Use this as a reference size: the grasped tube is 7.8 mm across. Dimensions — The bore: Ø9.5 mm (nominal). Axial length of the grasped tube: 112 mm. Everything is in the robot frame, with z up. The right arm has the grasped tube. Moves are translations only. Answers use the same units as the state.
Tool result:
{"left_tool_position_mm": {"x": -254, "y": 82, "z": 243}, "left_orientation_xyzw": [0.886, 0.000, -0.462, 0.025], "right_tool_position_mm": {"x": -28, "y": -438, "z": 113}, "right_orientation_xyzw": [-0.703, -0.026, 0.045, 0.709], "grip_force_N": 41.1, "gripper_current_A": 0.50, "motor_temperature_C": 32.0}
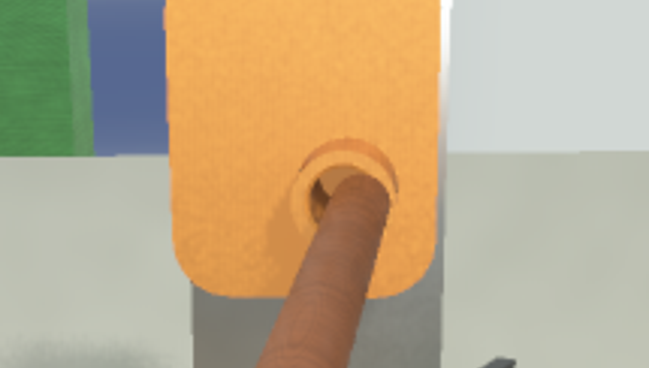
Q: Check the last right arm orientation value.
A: [-0.703, -0.026, 0.045, 0.709]
